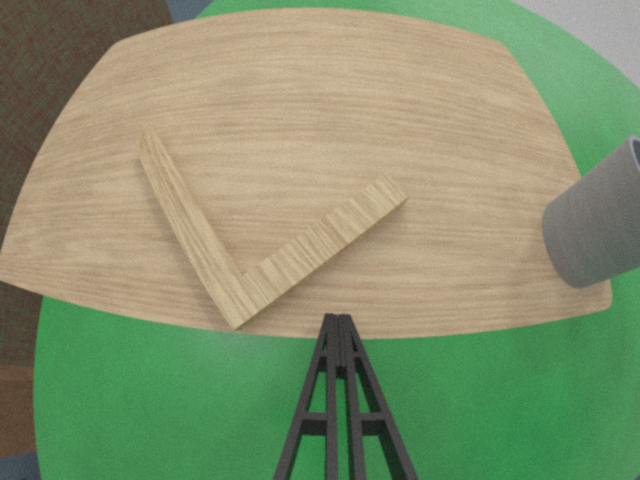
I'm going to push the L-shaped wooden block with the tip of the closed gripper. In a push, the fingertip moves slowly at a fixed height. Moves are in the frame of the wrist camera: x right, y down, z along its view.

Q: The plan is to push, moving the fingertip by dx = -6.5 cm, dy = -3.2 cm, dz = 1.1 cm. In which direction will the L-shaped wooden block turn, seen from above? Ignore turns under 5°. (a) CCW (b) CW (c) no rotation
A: b
